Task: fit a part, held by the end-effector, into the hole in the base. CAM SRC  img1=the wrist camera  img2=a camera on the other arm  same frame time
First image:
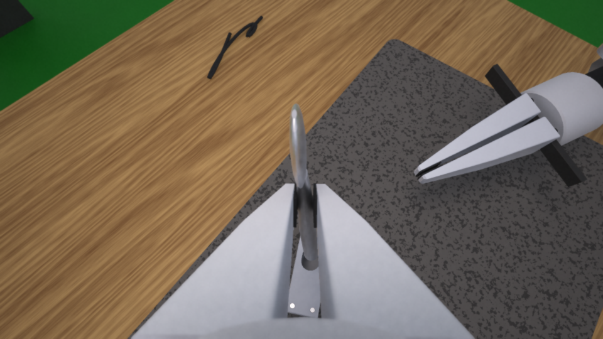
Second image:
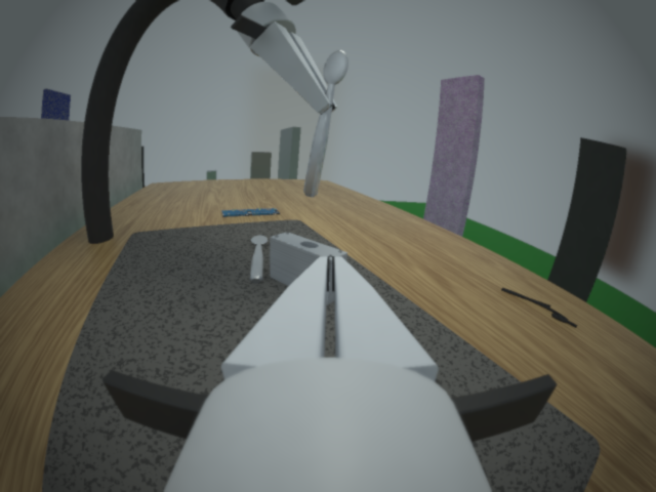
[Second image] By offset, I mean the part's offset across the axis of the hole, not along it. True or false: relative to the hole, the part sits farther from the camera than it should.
True

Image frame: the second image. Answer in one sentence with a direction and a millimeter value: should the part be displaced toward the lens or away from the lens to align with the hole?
It should be displaced 2.4 mm toward the lens.

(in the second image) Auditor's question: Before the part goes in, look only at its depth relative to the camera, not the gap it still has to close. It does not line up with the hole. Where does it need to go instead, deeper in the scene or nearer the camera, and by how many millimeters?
Nearer the camera, 2.4 mm

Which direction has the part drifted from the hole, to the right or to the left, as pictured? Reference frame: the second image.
It has drifted to the left.

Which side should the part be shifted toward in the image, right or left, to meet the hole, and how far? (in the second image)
Right, 3.1 mm

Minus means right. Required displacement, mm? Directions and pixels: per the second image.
-3.1 mm

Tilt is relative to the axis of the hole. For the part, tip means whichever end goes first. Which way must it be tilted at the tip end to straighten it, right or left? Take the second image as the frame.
right
